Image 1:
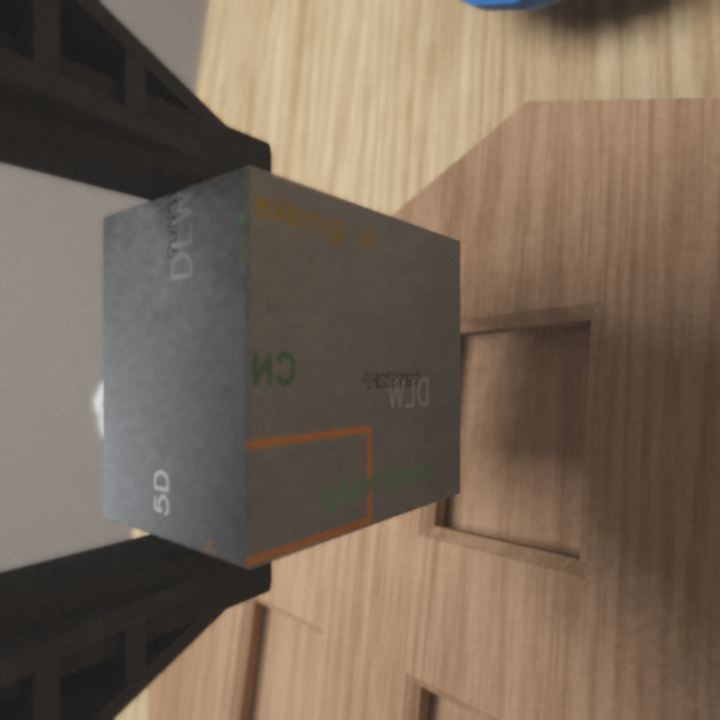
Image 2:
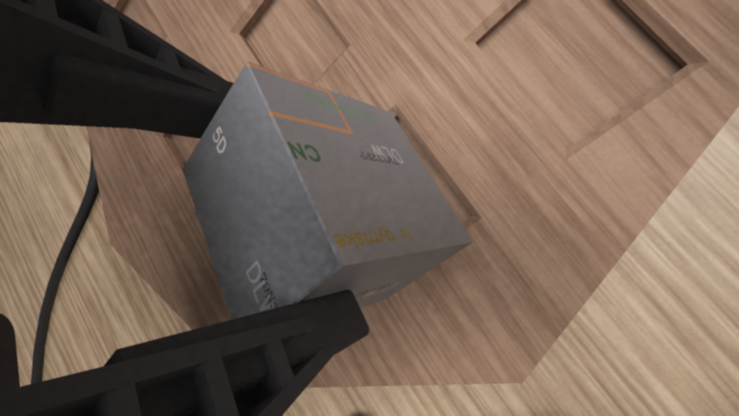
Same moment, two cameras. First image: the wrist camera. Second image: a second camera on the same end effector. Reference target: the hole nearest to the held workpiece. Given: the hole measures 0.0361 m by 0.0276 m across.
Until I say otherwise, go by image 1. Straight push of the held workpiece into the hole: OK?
Not yet. Swing the held workpiece's back end 9 degrees toward the top of the picture and 10 degrees further from the camera, pivoting on its leading end. Shift the held workpiece 5.9 mm toward the bottom of the picture and 5.8 mm nearer to the camera. Then slide it straight in.
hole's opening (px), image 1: [499, 430]
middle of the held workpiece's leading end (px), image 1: [386, 367]
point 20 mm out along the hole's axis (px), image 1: [420, 416]
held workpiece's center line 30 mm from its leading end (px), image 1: [216, 367]
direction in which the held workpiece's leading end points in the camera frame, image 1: [0.63, 0.00, 0.78]
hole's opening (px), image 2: [394, 193]
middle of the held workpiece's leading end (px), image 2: [388, 206]
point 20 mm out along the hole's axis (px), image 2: [363, 195]
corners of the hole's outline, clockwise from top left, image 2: [329, 173], [394, 113], [471, 216], [394, 271]
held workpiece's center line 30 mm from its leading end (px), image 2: [277, 206]
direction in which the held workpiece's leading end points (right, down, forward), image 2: [0.63, 0.00, 0.78]
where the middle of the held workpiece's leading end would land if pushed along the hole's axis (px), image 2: [420, 202]
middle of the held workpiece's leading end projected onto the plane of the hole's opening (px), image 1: [478, 390]
